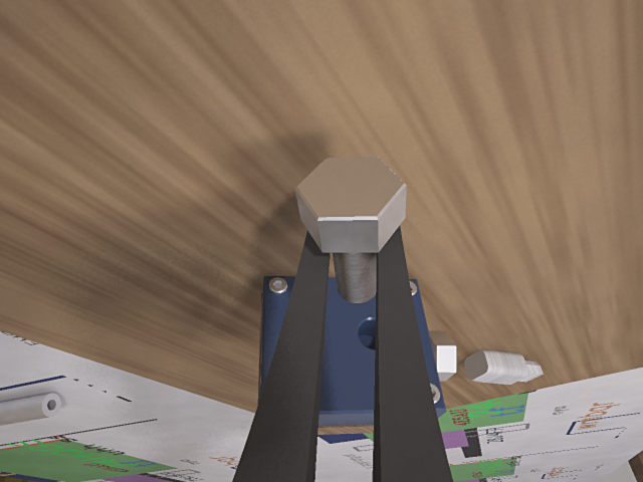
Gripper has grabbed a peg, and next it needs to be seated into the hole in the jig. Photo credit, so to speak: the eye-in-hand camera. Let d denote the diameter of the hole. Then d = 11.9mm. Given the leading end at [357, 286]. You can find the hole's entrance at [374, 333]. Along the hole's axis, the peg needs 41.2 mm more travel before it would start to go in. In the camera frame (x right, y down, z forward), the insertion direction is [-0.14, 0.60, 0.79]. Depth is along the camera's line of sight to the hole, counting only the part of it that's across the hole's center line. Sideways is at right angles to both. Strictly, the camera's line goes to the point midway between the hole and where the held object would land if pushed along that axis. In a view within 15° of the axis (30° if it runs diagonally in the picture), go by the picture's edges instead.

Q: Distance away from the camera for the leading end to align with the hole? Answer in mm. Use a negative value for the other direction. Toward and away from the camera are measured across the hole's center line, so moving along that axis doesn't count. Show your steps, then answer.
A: Leading end at [357, 286], hole at [374, 333]
Gap along the axis ≈ 41.2 mm
Pushed straight in, it lands at [334, 346]
Its miss has a component of 29.3 px toward the camera
Scale that way ≈ 2.5 px/mm
Offset = 29.3 / 2.5 = 11.7 mm
=> 11.7

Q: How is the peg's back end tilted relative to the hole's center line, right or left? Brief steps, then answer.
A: Leading end at [357, 286]
30 mm back along its center line: [351, 206]
If it were straight, that would be at [384, 217]
The difference has a component of 34.8 px left
At about 4.37 px/mm, that's 34.8 / 4.37 = 8.0 mm
Its back end leans asin(8.0 / 30) = 15° that way, so its leading end points right
=> Left

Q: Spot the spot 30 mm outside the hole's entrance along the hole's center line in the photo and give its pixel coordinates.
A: [396, 292]
